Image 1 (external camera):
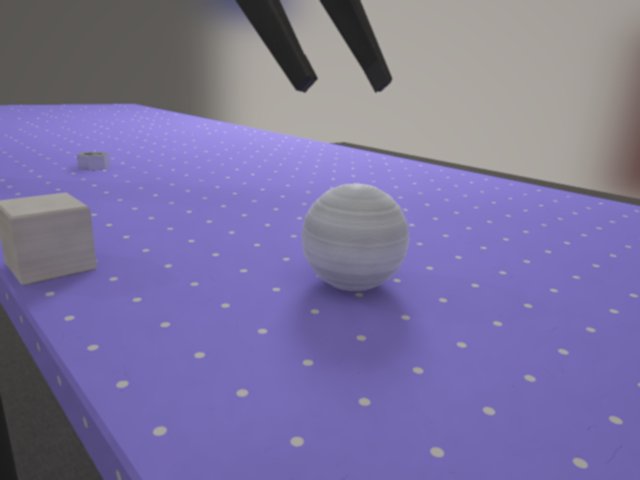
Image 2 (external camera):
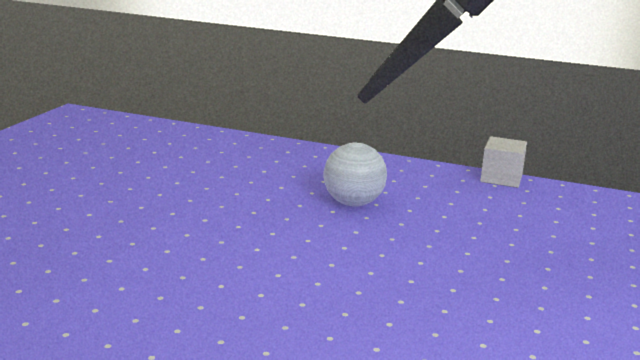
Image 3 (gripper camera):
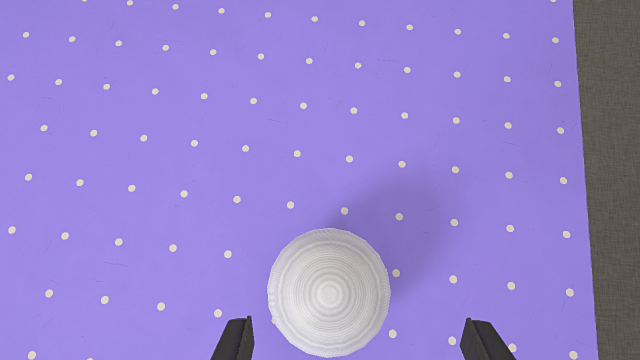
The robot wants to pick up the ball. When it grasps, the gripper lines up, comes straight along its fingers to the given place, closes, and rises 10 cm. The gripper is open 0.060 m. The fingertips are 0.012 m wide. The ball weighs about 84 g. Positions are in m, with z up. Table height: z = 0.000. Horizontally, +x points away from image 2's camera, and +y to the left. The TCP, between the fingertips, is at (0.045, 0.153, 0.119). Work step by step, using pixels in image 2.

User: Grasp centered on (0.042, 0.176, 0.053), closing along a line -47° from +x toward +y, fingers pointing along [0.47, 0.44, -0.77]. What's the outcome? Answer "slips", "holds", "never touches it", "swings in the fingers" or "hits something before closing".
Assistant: Open fingertips: (318, 160) and (360, 147)
Their height above the table: 0.053 m
Way in: a finger hits the ball at (369, 146).
Answer: hits something before closing
